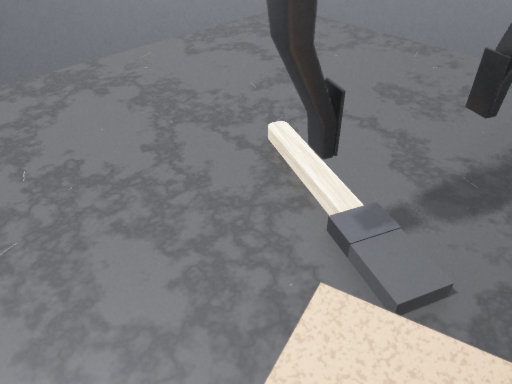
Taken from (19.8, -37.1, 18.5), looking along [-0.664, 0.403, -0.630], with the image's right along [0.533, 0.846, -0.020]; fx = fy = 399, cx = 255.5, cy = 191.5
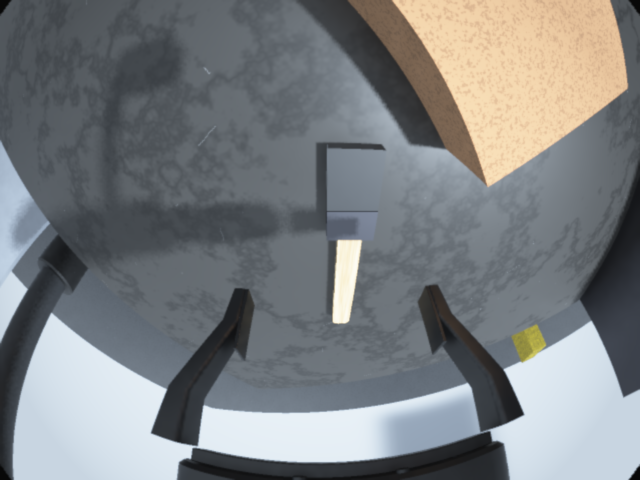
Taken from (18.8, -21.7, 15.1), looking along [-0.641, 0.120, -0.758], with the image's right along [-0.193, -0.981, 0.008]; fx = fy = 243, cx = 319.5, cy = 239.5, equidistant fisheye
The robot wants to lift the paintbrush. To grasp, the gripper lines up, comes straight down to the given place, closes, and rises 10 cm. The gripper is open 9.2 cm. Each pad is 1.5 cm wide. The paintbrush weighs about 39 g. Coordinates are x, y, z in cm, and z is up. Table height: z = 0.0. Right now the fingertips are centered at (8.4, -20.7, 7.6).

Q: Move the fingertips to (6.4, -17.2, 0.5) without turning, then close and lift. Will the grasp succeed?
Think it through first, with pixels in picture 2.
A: Open fingertips: (239, 244) and (350, 243)
Their height above the table: 0.5 cm
Way in: a finger hits the paintbrush at (352, 255).
Answer: No.
